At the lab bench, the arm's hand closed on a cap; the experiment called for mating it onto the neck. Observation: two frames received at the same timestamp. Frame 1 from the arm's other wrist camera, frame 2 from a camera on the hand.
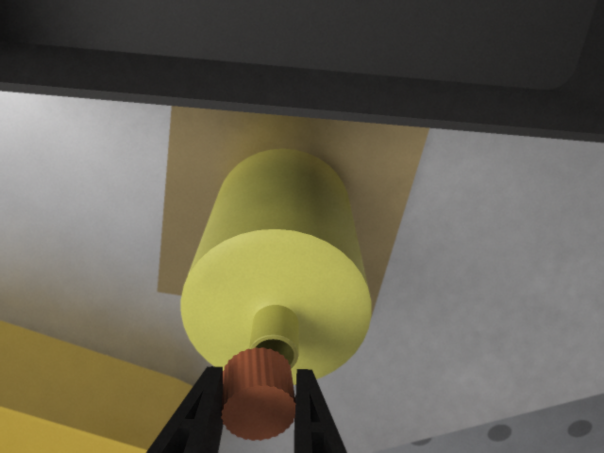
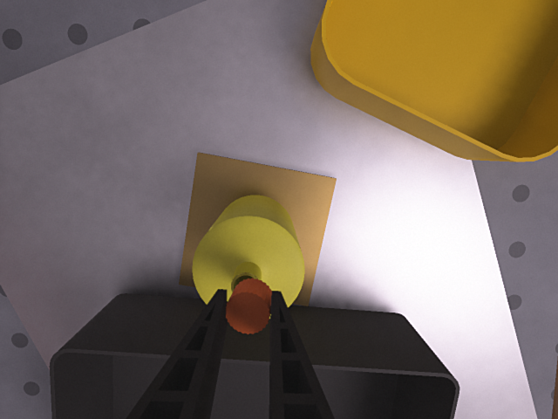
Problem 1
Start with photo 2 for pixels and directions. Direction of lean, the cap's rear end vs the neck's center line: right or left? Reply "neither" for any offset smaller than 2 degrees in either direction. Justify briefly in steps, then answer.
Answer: Leading end at [253, 297]
10 mm back along its center line: [249, 308]
If it were straight, that would be at [251, 308]
The difference has a component of 2.8 px left
At about 2.4 px/mm, that's 2.8 / 2.4 = 1.2 mm
Its rear end leans asin(1.2 / 10) = 7° that way, so its leading end points right
Answer: left

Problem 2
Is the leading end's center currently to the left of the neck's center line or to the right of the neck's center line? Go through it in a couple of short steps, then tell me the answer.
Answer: Leading end at [253, 297], neck at [245, 286]
Gap along the axis ≈ 8.8 mm
Pushed straight on, it lands at [254, 288]
Its miss has a component of 8.5 px right
Scale that way ≈ 2.1 px/mm
Offset = 8.5 / 2.1 = 4.0 mm
Answer: right
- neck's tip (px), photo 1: [273, 355]
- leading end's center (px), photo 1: [257, 374]
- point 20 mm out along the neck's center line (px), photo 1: [269, 409]
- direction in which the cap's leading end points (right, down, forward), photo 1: [-0.12, -0.44, 0.89]
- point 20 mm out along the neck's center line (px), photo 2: [242, 308]
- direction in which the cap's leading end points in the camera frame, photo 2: [0.10, -0.17, 0.98]
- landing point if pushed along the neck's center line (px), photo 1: [259, 352]

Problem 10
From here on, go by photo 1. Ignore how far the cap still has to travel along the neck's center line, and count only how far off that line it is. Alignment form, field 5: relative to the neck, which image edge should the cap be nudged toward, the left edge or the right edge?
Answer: Right edge

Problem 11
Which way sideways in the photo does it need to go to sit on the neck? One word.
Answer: right
